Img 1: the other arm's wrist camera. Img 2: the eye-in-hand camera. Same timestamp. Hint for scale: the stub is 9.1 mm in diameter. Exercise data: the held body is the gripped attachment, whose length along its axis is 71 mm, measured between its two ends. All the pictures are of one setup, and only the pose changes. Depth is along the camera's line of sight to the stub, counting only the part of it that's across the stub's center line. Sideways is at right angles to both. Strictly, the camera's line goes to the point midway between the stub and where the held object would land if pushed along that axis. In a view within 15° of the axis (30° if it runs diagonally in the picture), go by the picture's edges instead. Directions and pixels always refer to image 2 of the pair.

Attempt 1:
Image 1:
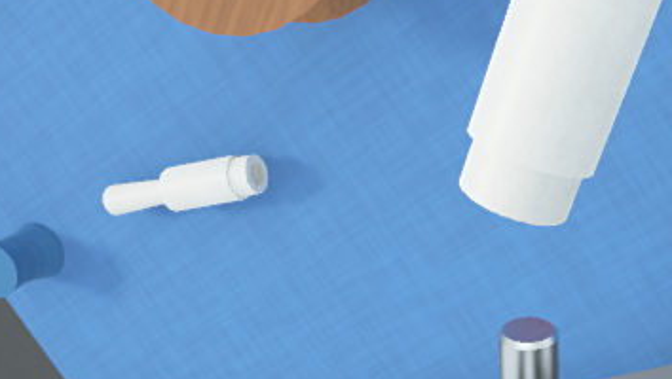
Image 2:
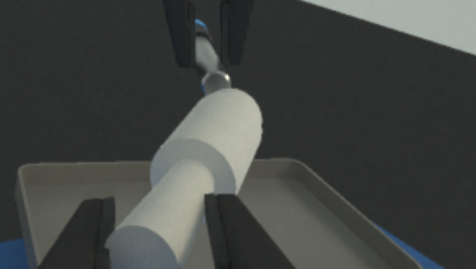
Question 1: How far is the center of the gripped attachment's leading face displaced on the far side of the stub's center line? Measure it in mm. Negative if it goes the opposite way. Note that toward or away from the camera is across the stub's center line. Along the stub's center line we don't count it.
3.6
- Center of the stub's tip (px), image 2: x=216, y=85
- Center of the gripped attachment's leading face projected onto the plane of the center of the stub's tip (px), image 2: x=222, y=95
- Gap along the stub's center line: 19.2 mm

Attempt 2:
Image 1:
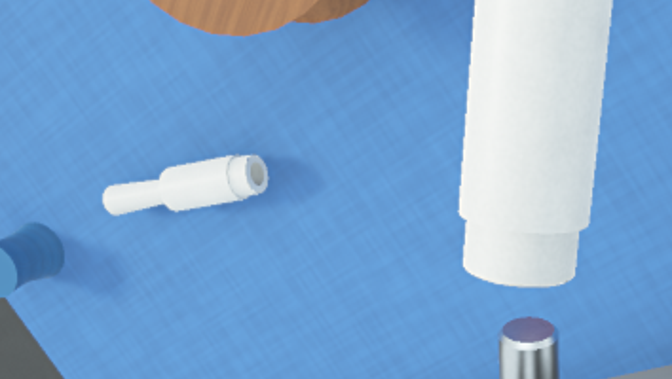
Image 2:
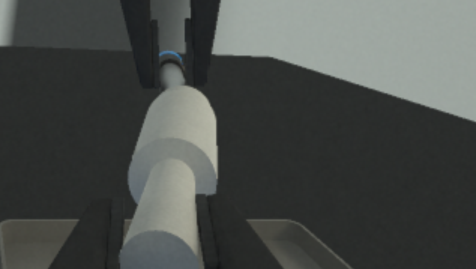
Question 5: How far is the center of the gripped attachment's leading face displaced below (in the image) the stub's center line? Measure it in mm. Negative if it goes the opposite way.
1.4
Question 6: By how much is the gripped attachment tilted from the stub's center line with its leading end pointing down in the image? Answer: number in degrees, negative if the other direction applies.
-8
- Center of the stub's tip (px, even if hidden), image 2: x=176, y=102
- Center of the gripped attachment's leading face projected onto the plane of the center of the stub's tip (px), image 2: x=180, y=107
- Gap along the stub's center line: 9.1 mm

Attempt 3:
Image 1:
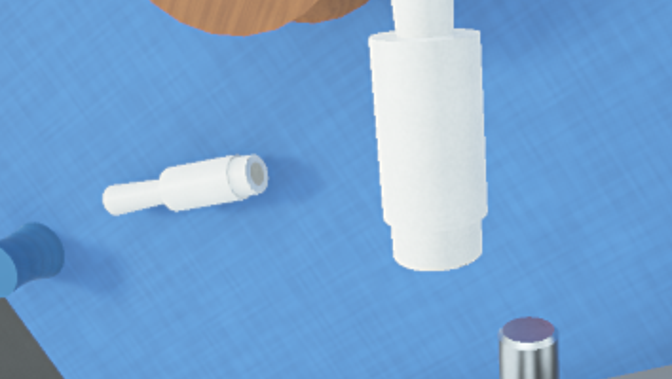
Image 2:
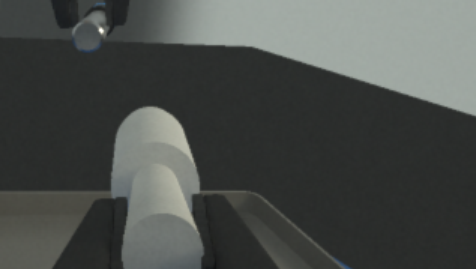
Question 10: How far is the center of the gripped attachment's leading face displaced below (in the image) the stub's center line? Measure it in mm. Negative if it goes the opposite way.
27.9
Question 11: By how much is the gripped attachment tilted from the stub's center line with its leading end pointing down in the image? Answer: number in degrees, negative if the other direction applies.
0
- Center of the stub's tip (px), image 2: x=87, y=36
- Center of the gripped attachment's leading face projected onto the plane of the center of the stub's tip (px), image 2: x=149, y=135
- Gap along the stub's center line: 0.2 mm

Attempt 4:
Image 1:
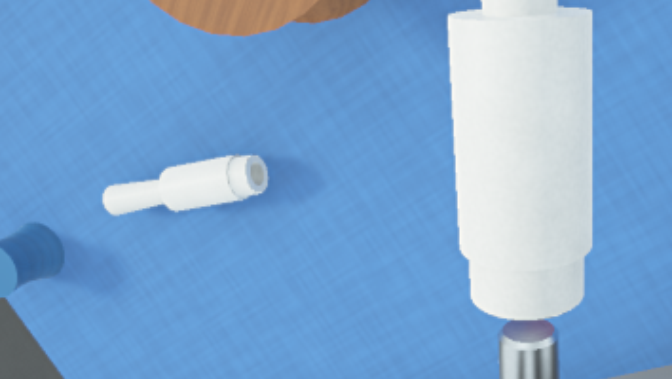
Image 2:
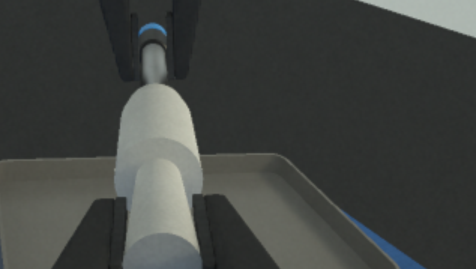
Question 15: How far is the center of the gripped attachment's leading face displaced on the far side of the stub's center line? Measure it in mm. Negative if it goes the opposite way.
0.0
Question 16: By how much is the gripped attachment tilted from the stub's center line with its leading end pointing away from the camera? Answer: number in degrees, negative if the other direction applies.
0
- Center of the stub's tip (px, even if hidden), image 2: x=155, y=104
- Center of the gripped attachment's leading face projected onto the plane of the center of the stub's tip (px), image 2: x=155, y=104
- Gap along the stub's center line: 5.8 mm

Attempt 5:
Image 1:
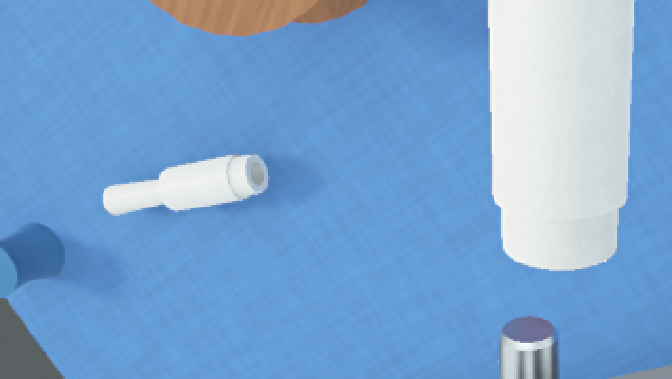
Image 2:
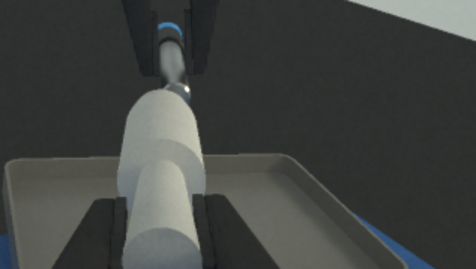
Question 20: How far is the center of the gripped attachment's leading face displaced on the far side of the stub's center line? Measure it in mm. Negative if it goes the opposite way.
1.1
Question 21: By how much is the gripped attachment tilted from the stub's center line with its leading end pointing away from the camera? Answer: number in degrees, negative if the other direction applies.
2
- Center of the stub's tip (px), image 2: x=175, y=97
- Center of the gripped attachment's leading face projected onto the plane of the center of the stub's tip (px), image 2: x=160, y=102
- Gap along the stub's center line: 12.7 mm

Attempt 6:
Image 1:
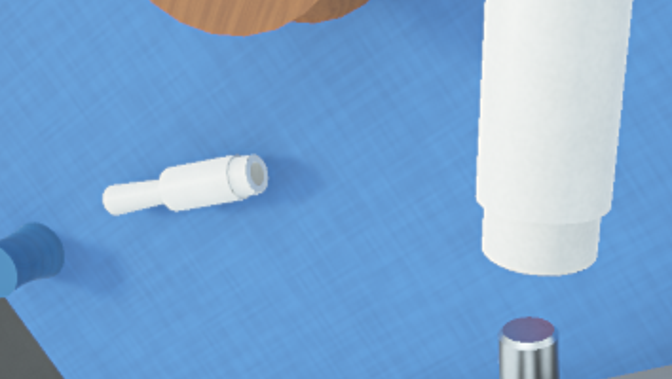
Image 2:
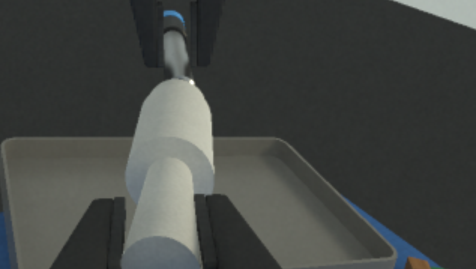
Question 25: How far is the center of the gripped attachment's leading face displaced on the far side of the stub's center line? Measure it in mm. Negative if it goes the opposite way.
-0.3
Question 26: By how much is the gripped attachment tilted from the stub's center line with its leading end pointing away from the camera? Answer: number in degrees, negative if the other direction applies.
1
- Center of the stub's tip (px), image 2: x=180, y=91
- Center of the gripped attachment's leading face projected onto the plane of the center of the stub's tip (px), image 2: x=174, y=91
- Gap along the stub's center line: 12.5 mm
